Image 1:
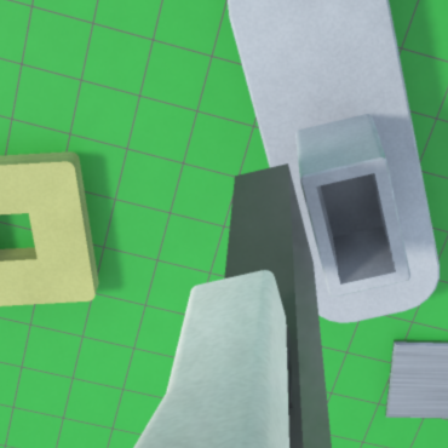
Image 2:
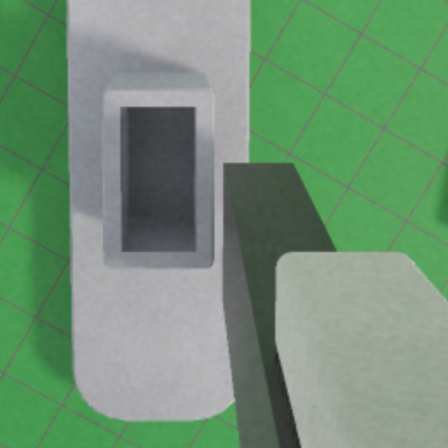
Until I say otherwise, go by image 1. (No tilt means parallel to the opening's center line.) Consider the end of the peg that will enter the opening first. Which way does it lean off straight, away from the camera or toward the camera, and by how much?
Away from the camera, 3°
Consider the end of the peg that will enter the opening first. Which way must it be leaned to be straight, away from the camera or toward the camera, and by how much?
Toward the camera, 3°
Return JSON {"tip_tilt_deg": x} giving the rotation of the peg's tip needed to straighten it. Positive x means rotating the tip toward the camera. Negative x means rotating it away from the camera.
{"tip_tilt_deg": 3}
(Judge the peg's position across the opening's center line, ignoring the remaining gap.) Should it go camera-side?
No.
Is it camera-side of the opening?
Yes.
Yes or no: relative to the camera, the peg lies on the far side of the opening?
No
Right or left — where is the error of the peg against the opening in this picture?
Left
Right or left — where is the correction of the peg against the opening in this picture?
Right
